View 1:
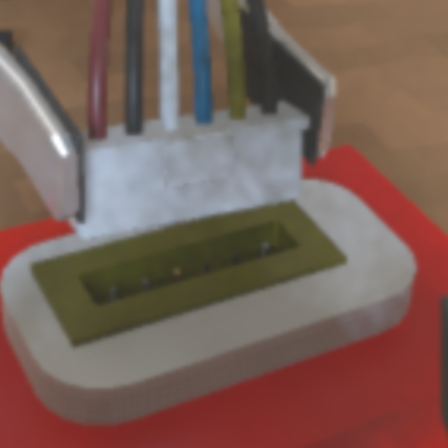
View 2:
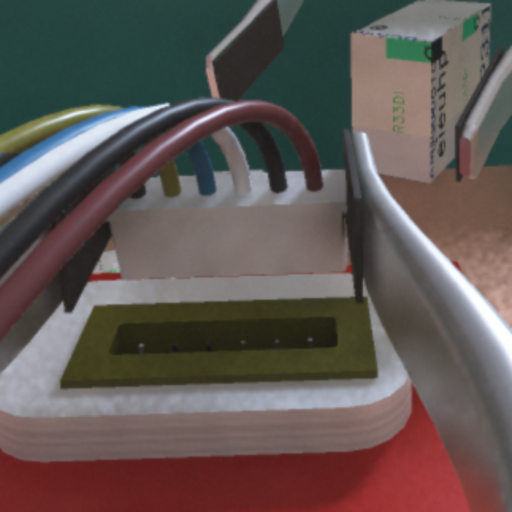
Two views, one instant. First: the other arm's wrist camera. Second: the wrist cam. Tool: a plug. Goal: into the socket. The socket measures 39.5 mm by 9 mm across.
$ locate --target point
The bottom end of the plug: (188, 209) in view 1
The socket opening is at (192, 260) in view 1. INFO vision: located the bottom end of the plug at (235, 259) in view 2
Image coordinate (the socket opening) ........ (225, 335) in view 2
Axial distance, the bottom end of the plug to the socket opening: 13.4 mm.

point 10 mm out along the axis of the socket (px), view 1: (194, 214)
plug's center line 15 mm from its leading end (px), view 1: (186, 125)
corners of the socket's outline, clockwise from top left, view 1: (76, 275), (277, 219), (301, 246), (95, 306)
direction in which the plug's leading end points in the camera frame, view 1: [-0.03, 0.93, 0.37]
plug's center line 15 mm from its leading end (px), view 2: (225, 189)
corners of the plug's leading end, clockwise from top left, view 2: (132, 247), (346, 239), (346, 273), (120, 280)
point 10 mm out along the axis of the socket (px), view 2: (222, 284)
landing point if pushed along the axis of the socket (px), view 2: (239, 327)
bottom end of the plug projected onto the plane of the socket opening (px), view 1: (186, 270)
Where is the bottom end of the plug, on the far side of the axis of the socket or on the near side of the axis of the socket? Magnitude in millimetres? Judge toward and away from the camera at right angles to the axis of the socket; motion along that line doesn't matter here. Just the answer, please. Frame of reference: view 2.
far side, 1.9 mm
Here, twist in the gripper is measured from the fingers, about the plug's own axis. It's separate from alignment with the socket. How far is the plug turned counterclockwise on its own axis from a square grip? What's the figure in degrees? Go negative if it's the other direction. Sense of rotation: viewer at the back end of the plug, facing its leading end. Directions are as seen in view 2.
-3
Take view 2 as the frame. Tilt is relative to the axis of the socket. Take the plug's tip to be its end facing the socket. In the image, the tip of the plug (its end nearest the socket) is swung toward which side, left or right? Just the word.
right
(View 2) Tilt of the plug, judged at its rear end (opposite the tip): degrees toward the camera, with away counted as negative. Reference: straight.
11°
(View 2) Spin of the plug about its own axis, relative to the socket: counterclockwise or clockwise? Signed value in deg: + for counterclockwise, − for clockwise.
-3
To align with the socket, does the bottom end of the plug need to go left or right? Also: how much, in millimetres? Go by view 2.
left, 2.5 mm
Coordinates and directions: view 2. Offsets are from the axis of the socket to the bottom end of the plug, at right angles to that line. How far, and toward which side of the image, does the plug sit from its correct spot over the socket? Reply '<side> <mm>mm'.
right 2.5mm
